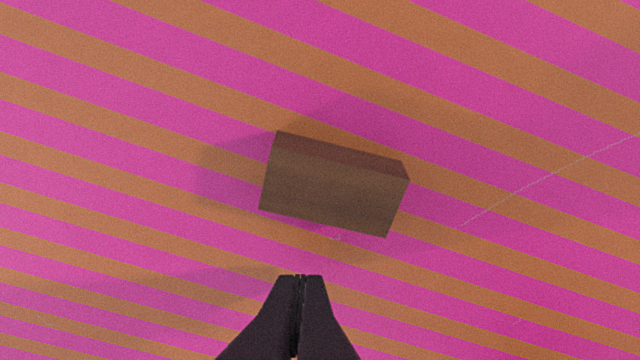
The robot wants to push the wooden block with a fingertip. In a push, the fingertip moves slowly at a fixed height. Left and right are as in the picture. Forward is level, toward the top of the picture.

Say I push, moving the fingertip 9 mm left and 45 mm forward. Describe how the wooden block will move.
It slides, and turns clockwise by about 40° (seen from above).

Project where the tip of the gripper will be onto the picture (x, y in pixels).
(270, 179)

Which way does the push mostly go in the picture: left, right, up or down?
up

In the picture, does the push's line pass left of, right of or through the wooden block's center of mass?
Left of it

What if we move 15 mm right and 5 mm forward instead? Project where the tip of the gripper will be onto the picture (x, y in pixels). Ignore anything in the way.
(341, 275)
